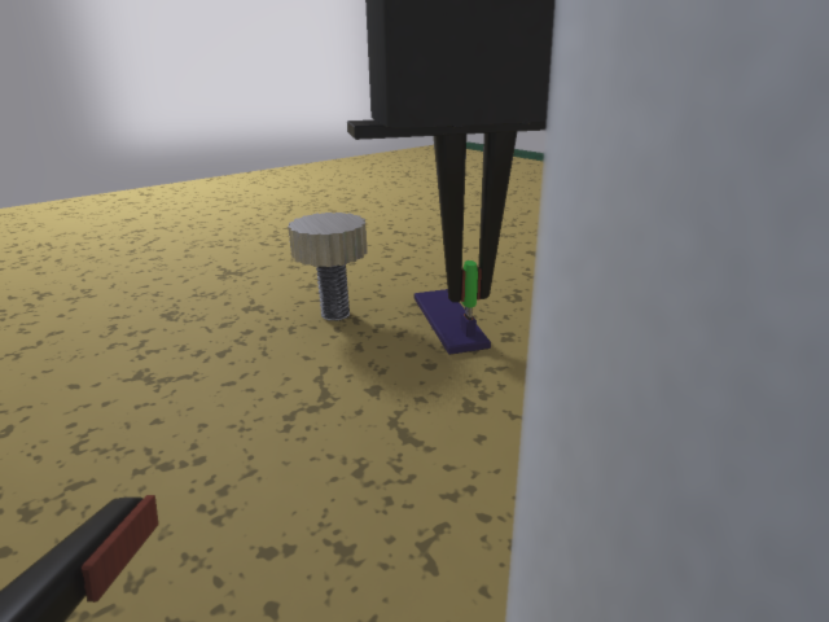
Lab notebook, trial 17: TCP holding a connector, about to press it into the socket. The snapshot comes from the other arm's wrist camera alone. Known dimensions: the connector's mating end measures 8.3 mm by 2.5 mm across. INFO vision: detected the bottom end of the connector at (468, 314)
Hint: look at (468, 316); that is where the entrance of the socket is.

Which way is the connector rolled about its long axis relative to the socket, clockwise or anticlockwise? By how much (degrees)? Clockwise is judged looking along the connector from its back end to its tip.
Can't tell exactly from this view: somewhere between 37.0 degrees clockwise and 6.0 degrees anticlockwise. I'd look again from closer, or from another side.
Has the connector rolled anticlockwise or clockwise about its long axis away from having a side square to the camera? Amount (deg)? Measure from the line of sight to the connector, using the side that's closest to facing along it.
Can't tell exactly from this view: somewhere between 3.0 degrees clockwise and 40.0 degrees anticlockwise. A closer look or another angle would help.
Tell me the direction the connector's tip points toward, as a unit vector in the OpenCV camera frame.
[0.01, 0.89, 0.45]
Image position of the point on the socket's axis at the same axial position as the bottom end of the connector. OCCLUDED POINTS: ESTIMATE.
(468, 314)
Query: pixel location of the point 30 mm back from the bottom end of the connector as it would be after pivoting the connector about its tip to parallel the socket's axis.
(470, 267)
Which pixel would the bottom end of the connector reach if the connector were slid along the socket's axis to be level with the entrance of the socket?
(468, 316)
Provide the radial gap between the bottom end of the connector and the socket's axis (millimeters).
0.0 mm
